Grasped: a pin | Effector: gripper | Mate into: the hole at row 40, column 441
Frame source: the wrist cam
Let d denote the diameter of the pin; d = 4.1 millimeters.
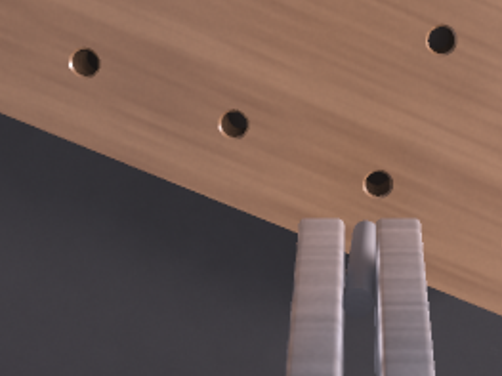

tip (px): (365, 232)
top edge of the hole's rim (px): (441, 26)
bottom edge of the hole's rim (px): (441, 53)
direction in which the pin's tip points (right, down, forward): [0.04, -0.24, 0.97]
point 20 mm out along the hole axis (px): (452, 49)
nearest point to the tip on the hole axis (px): (455, 52)
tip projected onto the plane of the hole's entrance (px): (364, 195)

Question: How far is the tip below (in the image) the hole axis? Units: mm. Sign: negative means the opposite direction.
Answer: +28.9

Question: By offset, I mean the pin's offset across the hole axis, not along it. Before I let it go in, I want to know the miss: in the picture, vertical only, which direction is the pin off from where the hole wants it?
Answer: Down

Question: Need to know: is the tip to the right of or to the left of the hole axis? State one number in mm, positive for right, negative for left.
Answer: -13.9

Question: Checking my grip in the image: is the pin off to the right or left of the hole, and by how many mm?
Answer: Left, 13.9 mm

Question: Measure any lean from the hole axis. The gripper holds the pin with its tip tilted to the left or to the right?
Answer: The tip is tilted to the right.
